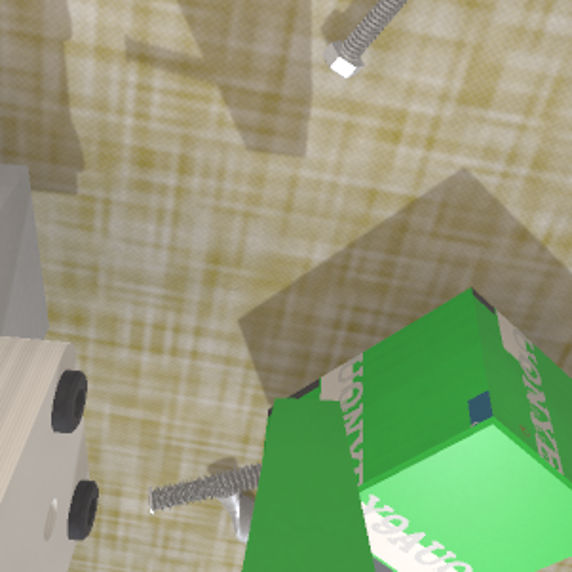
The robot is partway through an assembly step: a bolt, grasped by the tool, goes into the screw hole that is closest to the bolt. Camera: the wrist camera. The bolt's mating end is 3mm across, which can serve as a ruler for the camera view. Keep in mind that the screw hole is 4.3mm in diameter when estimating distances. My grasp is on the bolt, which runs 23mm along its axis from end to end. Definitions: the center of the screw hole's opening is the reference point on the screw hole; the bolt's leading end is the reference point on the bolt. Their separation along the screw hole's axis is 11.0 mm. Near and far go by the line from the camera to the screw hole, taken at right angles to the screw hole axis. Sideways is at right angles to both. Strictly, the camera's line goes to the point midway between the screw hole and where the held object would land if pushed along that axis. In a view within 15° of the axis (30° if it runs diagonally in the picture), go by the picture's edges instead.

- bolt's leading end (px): (149, 500)
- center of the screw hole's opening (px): (50, 520)
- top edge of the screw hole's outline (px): (55, 499)
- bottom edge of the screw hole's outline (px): (46, 541)
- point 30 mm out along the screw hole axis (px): (312, 545)
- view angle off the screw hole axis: 76°
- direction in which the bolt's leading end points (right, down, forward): [-0.97, 0.12, -0.22]
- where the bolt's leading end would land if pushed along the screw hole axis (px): (54, 491)
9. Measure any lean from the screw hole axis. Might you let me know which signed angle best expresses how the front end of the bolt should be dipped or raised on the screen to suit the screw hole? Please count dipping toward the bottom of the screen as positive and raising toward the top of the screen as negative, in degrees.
-17°
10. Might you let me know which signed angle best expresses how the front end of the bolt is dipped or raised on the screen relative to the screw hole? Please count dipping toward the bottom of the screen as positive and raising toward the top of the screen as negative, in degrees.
+17°
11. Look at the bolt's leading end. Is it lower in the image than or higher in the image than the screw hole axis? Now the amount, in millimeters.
higher, 2.9 mm
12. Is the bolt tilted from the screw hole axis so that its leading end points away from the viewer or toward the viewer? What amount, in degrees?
toward, 7°
